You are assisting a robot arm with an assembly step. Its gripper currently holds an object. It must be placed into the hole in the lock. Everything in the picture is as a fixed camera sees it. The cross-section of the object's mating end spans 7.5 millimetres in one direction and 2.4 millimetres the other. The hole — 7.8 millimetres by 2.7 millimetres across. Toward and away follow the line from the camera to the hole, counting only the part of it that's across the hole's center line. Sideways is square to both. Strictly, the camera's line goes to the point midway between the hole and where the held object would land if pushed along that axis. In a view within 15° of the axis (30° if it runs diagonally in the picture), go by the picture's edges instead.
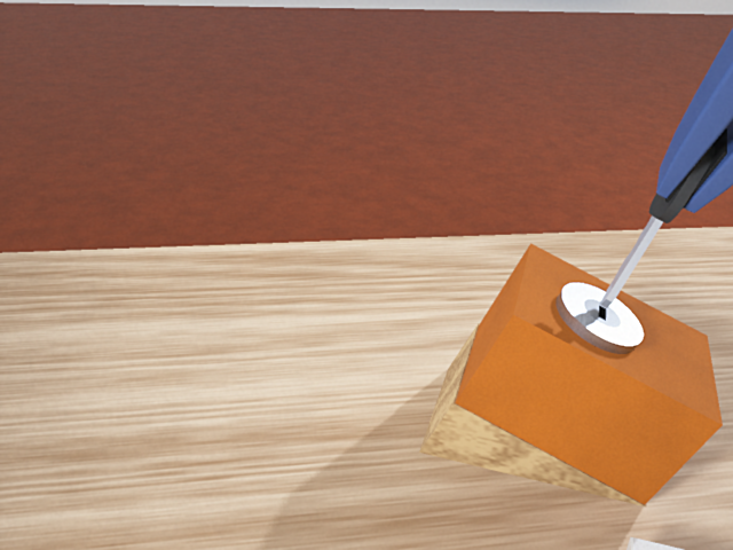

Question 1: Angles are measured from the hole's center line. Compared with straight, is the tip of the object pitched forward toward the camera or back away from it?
The tip is pitched forward toward the camera.
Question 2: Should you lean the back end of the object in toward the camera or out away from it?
toward
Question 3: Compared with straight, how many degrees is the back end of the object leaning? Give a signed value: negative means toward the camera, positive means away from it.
+17°
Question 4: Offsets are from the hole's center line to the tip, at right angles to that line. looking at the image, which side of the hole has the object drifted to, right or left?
left
